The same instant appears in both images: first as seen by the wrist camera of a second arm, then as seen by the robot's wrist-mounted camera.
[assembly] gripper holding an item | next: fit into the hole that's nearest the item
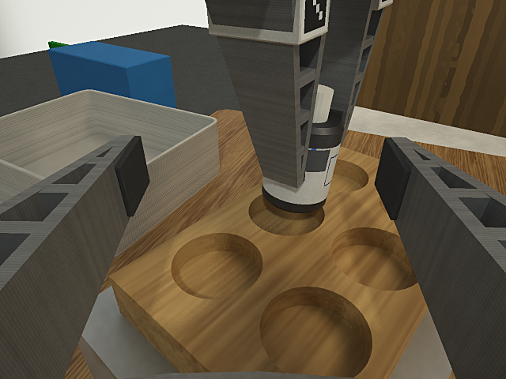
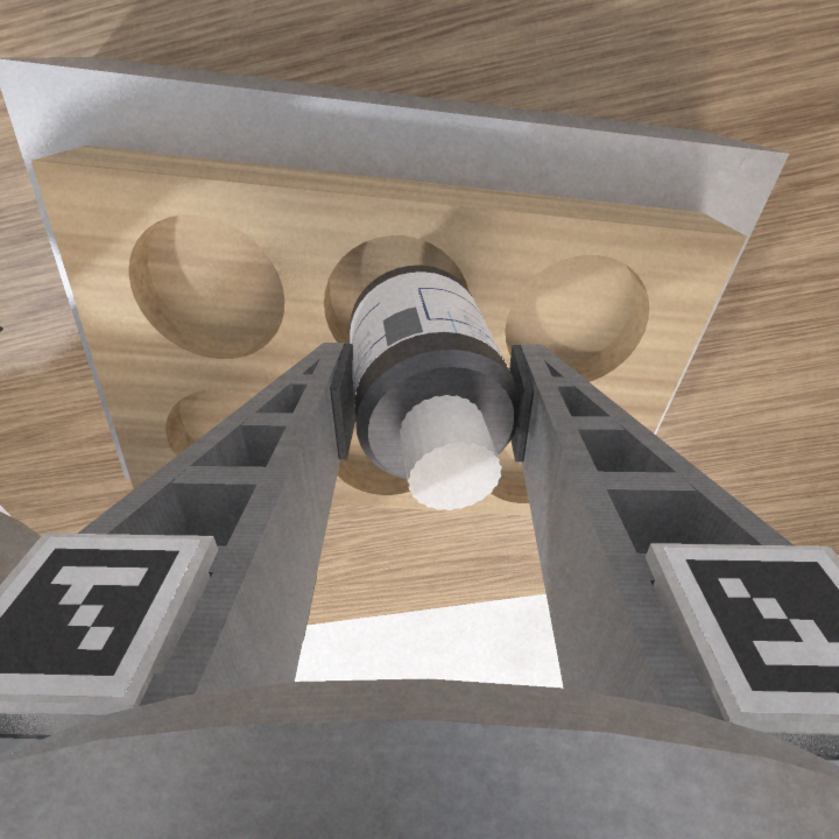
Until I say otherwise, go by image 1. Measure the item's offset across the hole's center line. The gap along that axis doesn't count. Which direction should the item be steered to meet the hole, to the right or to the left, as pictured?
It should be steered to the left.
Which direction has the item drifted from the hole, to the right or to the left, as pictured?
It has drifted to the right.
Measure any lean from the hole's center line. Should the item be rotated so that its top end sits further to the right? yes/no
no
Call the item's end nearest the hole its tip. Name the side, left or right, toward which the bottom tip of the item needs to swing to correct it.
right
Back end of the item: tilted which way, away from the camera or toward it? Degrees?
Away from the camera, 5°
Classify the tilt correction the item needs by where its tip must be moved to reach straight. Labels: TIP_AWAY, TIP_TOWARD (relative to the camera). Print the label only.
TIP_AWAY
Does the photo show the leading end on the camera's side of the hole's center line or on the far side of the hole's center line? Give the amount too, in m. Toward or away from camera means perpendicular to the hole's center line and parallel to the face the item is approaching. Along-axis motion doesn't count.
0.0029 m to the far side
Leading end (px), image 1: [292, 197]
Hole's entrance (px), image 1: [286, 210]
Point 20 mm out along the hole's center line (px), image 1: [289, 174]
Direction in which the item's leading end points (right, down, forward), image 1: [-0.12, 0.86, 0.49]
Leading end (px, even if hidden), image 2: [413, 323]
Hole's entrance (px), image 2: [397, 310]
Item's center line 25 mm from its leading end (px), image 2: [429, 383]
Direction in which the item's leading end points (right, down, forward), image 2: [-0.14, -0.62, 0.77]
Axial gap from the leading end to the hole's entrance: 0.0057 m
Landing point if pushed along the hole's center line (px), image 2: [413, 313]
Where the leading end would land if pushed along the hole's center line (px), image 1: [292, 207]
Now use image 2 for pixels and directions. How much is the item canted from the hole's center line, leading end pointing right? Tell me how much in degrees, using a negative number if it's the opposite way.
-7
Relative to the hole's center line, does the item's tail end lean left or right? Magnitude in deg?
7° right
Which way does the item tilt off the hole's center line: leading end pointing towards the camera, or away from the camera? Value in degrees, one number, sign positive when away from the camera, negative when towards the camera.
-3
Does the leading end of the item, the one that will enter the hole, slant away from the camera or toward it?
toward
